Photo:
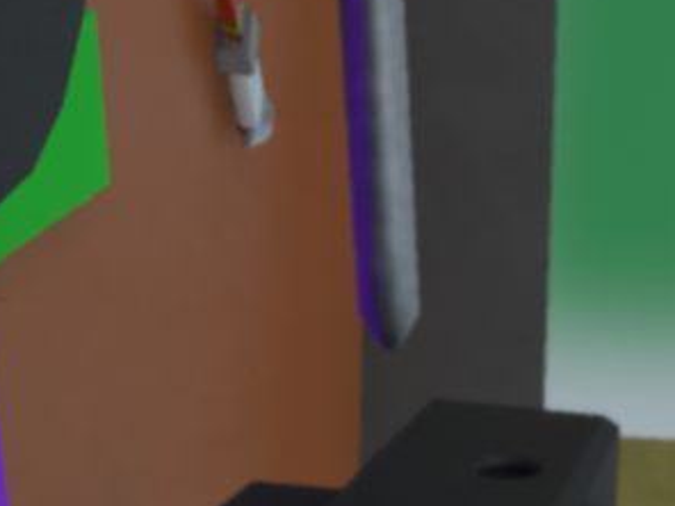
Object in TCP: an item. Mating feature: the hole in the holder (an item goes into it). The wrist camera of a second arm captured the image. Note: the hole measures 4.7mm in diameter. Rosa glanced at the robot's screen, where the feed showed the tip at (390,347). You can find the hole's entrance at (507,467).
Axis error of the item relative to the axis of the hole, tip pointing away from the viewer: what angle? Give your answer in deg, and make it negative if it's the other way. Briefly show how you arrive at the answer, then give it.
If it were straight, the item would be seen about 76° from end-on
It's seen about 81° from end-on
Its rear end leans 81 - 76 = 5° away from the viewer, so its tip points toward the viewer
So: -5
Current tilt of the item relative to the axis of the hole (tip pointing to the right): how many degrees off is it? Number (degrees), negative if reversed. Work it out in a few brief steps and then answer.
Tip at (390,347)
20 mm back along its center line: (374,73)
If it were straight, that would be at (384,74)
The difference has a component of 10.4 px to the left
At about 14.79 px/mm, that's 10.4 / 14.79 = 0.7 mm
Its rear end leans asin(0.7 / 20) = 2° that way, so its tip points to the right
So: 2
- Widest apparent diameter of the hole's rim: 60 px
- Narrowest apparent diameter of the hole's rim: 19 px
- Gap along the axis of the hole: 9.1 mm
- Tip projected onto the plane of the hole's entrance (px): (393,459)
